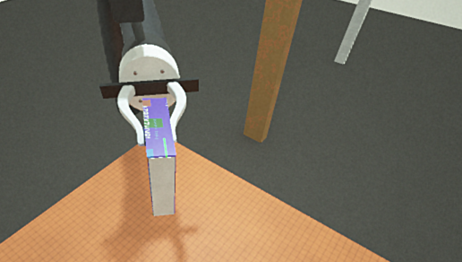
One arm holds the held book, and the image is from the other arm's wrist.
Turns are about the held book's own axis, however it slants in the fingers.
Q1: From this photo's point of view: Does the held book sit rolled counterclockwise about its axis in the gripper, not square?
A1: No
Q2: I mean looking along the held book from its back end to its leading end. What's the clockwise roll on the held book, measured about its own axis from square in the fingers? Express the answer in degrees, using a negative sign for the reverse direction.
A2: -4
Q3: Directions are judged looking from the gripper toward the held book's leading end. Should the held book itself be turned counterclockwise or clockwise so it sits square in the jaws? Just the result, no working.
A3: Clockwise
